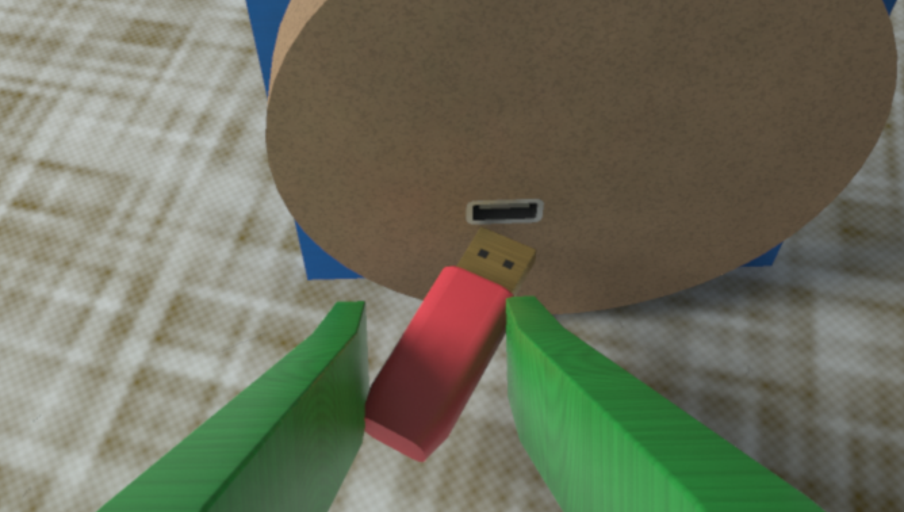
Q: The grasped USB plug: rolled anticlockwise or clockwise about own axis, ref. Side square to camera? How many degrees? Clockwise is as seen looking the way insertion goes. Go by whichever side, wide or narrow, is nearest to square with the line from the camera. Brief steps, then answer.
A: Across its tip, its midline runs from (480, 232) to (536, 255)
Square to the camera, that would run from (481, 228) to (535, 259)
So it's rolled about 14° anticlockwise
So: 14° anticlockwise

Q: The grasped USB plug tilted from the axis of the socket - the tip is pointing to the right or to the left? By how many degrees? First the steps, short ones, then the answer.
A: Tip at (508, 243)
30 mm back along its center line: (436, 366)
If it were straight, that would be at (522, 381)
The difference has a component of 85.1 px to the left
At about 5.63 px/mm, that's 85.1 / 5.63 = 15.1 mm
Its tail end leans asin(15.1 / 30) = 30° that way, so its tip points to the right
So: 30° right

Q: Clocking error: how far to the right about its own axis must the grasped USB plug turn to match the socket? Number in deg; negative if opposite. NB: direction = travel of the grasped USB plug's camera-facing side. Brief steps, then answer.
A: Across its tip, its midline runs from (480, 232) to (536, 255)
Matched to the socket, that would run from (480, 232) to (536, 255)
So it's rolled about 0°
So: 0

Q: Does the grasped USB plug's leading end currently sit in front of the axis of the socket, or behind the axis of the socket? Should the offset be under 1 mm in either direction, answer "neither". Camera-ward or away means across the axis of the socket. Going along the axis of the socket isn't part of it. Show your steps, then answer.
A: Tip at (508, 243), socket at (504, 211)
Gap along the axis ≈ 4.1 mm
Pushed straight in, it lands at (506, 227)
Its miss has a component of 15.7 px away from the viewer
Scale that way ≈ 3.1 px/mm
Offset = 15.7 / 3.1 = 5.1 mm
So: behind

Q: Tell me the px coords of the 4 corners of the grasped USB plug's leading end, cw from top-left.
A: (481, 225), (537, 249), (535, 261), (480, 238)

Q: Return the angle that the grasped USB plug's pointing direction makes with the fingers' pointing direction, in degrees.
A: 53

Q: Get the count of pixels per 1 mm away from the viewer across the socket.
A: 3.2
